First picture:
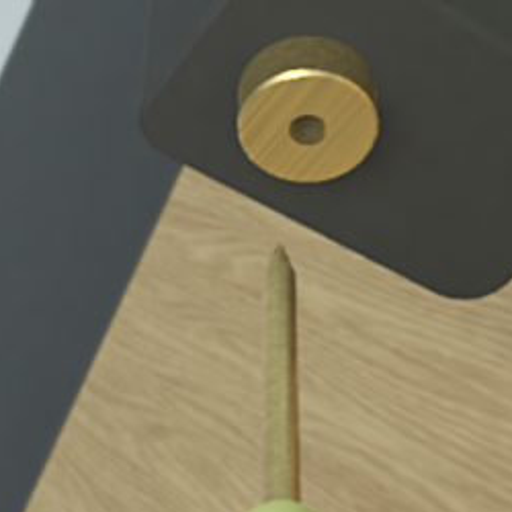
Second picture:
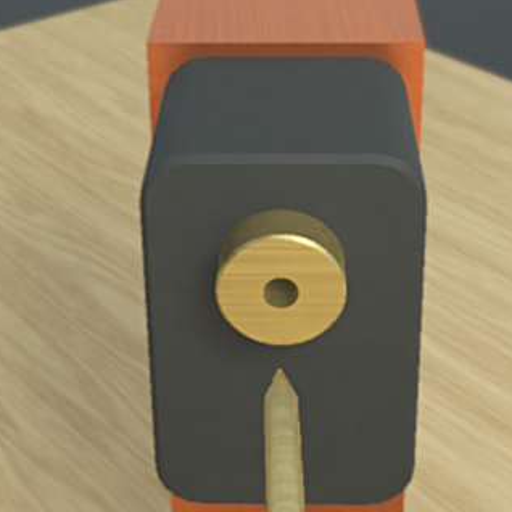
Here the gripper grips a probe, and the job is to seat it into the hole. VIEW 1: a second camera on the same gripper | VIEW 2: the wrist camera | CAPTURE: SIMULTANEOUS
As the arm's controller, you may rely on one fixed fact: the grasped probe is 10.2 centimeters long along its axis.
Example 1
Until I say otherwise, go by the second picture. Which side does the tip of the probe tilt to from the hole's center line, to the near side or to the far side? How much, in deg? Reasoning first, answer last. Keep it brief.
If it were straight, the probe would be seen about 36° from end-on
It's seen about 35° from end-on
Its back end leans 36 - 35 = 1° to the near side, so its tip points to the far side
So: far side, 1°
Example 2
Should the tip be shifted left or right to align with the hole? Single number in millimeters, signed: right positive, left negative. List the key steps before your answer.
Tip at [279, 371], hole at [280, 293]
Gap along the axis ≈ 22.4 mm
Pushed straight in, it lands at [282, 264]
Its miss has a component of 0.5 px right
Scale that way ≈ 7.83 px/mm
Offset = 0.5 / 7.83 = 0.1 mm
So: -0.1
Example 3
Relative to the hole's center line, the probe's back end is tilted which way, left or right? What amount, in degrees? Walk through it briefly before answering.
Tip at [279, 371]
20 mm back along its center line: [285, 493]
If it were straight, that would be at [277, 496]
The difference has a component of 8.0 px right
At about 10.35 px/mm, that's 8.0 / 10.35 = 0.8 mm
Its back end leans asin(0.8 / 20) = 2° that way, so its tip points left
So: right, 2°
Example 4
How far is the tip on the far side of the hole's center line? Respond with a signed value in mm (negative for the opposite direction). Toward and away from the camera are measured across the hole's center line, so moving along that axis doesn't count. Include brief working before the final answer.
The second picture: tip at [279, 371], hole at [280, 293]
The first picture: tip at [279, 244], hole at [308, 130]
Let g be the gap along the axis, d the offset away from the second picture's camera, and s the offset to the right in the second picture
s ≈ 0.1 mm
In the second picture it looks 8.6 mm out along the axis: 0.54 g + 0.84 d = 8.6
In the first picture it looks -3.3 mm across the axis (right is positive): 0.8 d + 0.6 s = -3.3
Solving: g = 22.5 mm, d = -4.2 mm
So: -4.2
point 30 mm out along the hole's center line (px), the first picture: [310, 309]
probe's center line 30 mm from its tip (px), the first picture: [281, 446]
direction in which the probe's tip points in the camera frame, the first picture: [-0.01, -0.75, 0.66]
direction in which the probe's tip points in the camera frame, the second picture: [-0.01, -0.40, 0.91]
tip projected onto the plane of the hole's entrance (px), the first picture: [279, 113]
